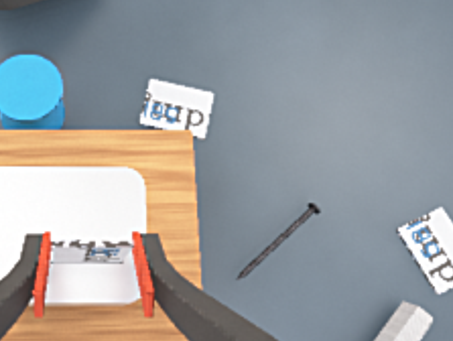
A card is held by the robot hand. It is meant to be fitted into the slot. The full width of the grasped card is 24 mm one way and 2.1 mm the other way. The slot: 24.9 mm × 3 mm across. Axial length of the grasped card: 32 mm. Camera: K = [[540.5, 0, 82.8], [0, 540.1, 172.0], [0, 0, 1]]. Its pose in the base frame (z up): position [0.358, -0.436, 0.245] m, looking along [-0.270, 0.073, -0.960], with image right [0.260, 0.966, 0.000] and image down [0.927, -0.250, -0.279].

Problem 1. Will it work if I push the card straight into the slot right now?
No. Swing the card's top 3° to the left, pivoting on its leading end. Then push it straight in.
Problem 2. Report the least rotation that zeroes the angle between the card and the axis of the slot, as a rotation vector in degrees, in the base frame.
[3, 0, 0]
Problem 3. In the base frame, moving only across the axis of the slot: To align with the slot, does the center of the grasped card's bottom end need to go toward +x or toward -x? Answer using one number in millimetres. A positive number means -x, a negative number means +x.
0.2
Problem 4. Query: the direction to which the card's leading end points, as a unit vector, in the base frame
[0.01, -0.06, -1.00]
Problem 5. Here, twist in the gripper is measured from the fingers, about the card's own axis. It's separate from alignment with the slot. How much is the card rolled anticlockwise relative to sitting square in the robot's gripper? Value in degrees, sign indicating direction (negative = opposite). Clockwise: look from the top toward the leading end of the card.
0
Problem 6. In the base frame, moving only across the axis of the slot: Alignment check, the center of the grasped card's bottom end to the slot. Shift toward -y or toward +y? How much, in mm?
0.4 mm +y
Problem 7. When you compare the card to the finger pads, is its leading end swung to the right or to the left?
Left
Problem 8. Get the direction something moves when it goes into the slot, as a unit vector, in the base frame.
[0.00, 0.00, -1.00]
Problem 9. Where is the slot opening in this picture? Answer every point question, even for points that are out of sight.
(86, 259)
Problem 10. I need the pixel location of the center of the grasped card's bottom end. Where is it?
(86, 259)
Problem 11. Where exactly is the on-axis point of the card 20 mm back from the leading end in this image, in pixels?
(90, 250)
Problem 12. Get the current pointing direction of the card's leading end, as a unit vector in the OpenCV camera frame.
[-0.06, 0.30, 0.95]
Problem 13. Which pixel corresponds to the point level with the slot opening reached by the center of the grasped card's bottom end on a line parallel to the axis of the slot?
(86, 260)
